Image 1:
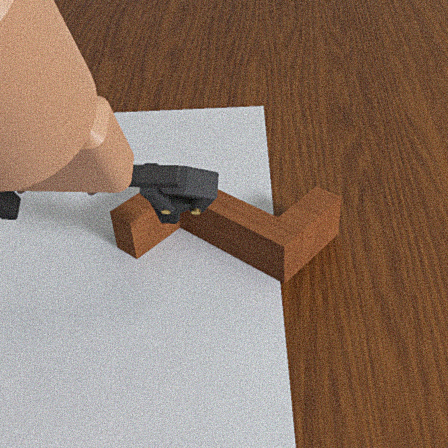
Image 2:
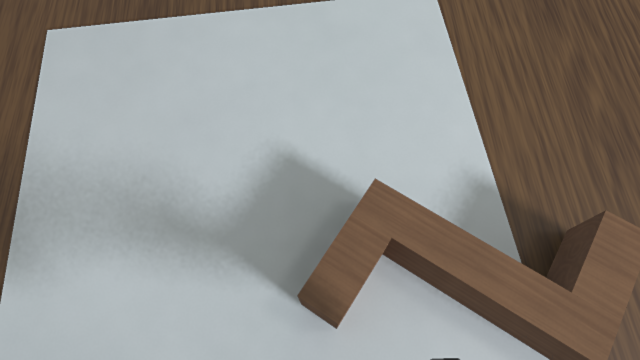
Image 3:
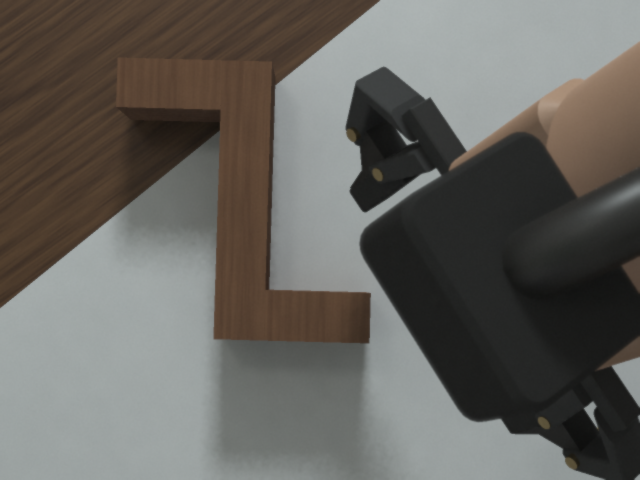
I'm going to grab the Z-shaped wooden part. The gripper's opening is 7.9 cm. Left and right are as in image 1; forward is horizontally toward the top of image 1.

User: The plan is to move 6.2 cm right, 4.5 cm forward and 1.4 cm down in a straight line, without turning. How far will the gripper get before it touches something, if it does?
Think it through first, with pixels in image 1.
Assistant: Path of the gripper's tip: (89, 210) to (207, 178)
Height above the table: 5.2 cm to 3.8 cm
Nothing is in the way.
Answer: All the way
